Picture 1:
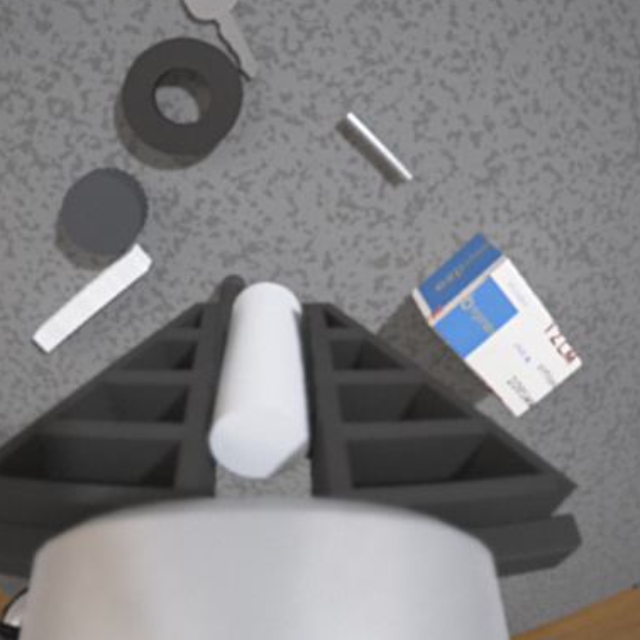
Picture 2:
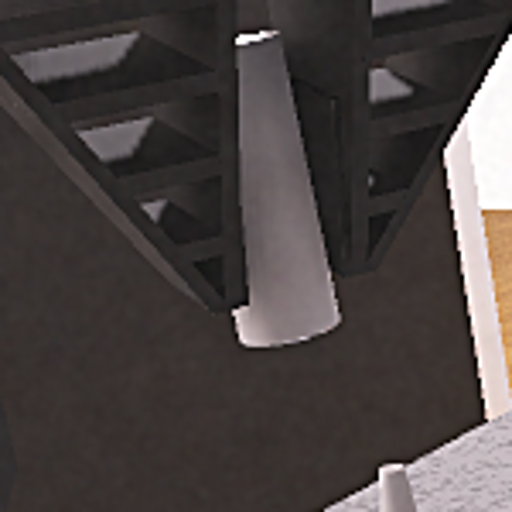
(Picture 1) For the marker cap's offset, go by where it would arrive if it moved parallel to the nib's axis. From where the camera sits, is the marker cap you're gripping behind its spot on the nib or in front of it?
In front
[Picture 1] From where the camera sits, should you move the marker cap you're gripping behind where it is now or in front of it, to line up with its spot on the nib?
Behind
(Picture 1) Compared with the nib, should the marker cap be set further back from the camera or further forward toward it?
Further back
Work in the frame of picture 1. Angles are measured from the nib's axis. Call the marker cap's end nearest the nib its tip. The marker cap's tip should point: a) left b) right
a
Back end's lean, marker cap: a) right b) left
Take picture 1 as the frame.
b
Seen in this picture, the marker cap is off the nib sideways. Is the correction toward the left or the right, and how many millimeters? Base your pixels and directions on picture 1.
Toward the left, 10 mm
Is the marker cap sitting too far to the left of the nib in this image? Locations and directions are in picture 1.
No
